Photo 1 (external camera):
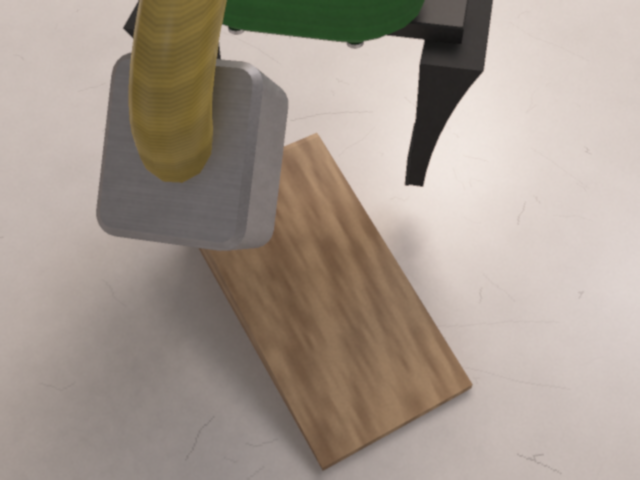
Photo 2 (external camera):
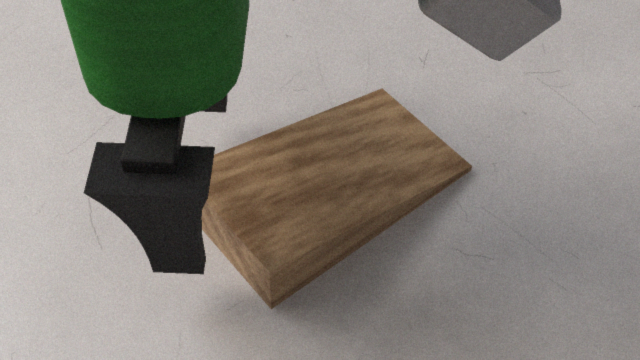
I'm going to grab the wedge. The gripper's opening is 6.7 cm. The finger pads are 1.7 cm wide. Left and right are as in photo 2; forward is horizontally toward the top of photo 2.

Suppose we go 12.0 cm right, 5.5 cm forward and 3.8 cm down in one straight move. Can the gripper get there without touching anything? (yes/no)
no
